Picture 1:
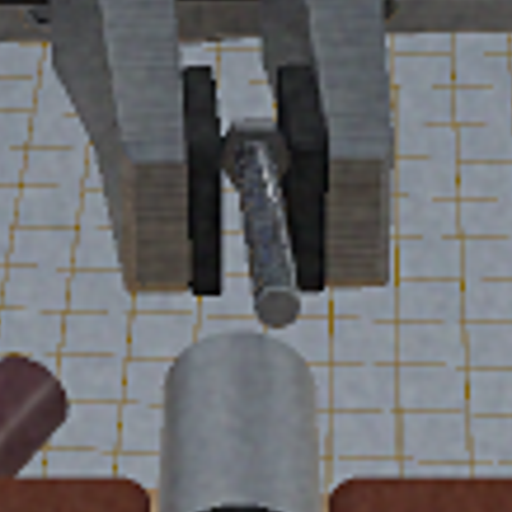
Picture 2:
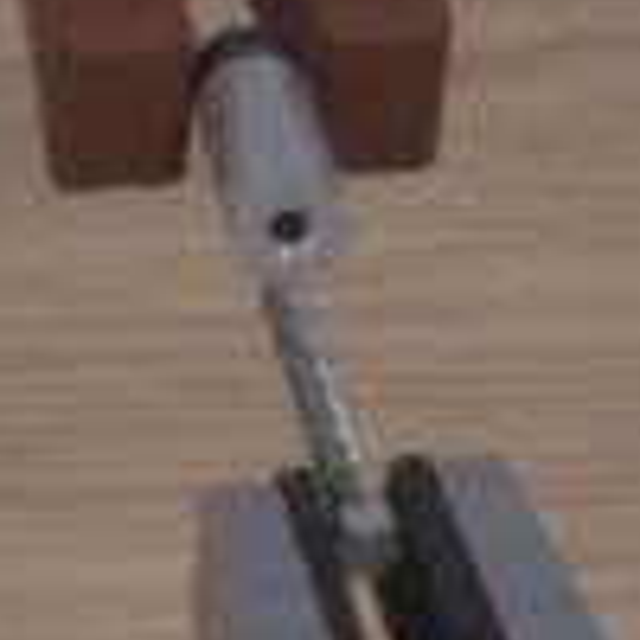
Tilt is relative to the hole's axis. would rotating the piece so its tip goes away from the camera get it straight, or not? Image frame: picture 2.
yes

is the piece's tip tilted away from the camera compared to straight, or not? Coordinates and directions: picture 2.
no

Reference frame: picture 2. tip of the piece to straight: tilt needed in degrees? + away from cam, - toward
+5°

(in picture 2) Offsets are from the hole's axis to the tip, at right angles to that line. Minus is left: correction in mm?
2.0 mm

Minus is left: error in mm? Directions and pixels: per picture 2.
-2.0 mm

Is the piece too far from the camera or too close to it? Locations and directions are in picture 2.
Too close to the camera, by 1.8 mm.

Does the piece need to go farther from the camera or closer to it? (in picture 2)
Farther from the camera, by 1.8 mm.

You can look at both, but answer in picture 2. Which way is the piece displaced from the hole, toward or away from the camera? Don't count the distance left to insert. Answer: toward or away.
toward

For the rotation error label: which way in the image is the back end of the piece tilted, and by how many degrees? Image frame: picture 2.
Right, 2°

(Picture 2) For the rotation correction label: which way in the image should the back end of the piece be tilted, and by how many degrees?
Left, 2°

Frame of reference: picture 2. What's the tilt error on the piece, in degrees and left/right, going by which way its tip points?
2° left
